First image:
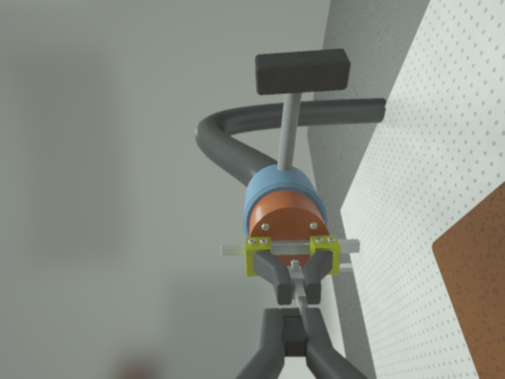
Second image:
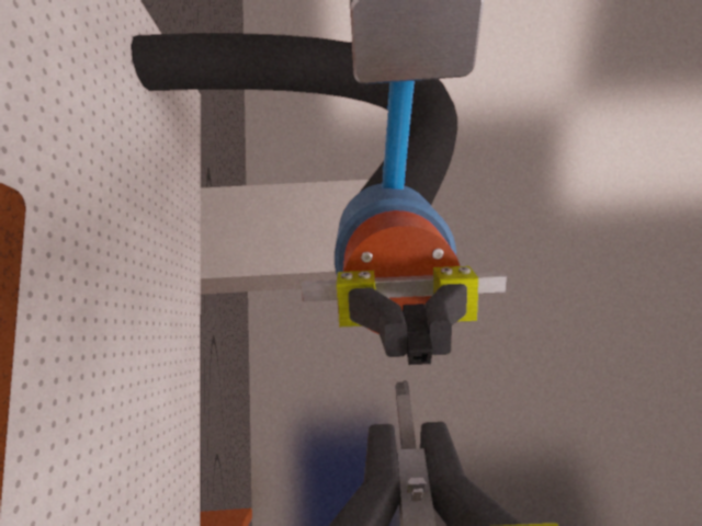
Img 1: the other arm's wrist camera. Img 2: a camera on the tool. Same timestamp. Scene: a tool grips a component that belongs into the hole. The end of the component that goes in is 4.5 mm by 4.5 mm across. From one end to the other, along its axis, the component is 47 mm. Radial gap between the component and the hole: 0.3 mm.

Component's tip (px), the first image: (304,308)
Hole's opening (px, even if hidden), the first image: (290,316)
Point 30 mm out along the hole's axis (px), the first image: (284,288)
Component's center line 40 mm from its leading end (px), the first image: (295,280)
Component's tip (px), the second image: (401,382)
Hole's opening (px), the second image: (420,358)
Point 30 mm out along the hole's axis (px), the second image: (433,438)
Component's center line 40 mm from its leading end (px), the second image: (415,511)
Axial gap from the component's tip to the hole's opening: 9 mm
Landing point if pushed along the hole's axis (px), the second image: (398,361)
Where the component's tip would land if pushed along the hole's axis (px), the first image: (307,318)
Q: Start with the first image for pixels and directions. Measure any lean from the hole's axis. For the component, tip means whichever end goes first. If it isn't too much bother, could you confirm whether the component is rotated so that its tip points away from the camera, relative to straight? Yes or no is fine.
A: No
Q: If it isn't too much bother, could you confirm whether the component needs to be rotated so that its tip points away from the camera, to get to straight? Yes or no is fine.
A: Yes
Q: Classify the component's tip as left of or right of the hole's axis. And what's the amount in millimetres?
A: Right, 7 mm
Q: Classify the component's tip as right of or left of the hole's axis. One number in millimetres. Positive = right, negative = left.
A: 7
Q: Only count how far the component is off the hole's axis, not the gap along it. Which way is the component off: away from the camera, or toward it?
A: away
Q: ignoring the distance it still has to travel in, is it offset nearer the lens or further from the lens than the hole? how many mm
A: further from the lens, 3 mm
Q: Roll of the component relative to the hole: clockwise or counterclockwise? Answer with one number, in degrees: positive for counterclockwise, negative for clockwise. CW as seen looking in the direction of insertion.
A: 0
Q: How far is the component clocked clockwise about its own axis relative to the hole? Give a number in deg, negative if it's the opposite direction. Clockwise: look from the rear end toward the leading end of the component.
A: 0
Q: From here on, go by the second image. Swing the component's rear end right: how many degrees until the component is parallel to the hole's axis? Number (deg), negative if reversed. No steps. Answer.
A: 0
